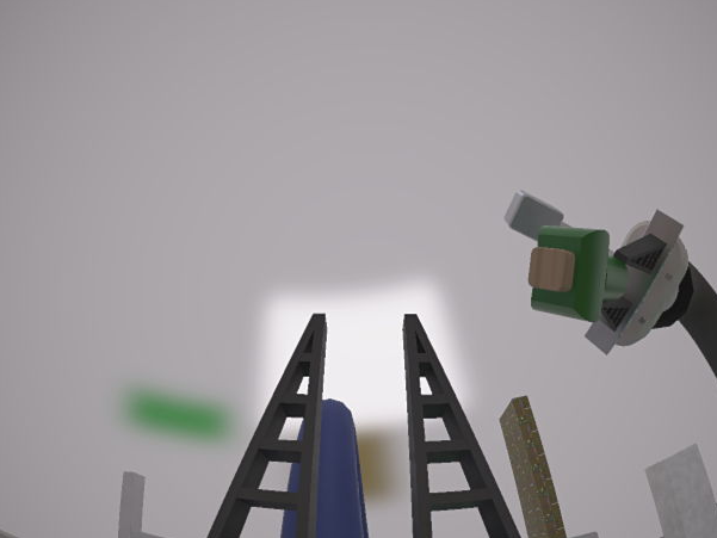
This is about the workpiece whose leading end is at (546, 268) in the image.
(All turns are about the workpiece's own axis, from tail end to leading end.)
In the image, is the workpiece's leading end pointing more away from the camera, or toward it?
Toward
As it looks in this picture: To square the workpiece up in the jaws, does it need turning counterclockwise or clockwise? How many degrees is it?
Clockwise, 24.7°
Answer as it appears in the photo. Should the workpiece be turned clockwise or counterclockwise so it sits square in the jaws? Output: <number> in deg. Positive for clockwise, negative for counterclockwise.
+24.7
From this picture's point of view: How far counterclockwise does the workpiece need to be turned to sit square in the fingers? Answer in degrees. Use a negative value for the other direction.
-24.7
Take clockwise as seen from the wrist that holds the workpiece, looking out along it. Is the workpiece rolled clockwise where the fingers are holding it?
Yes
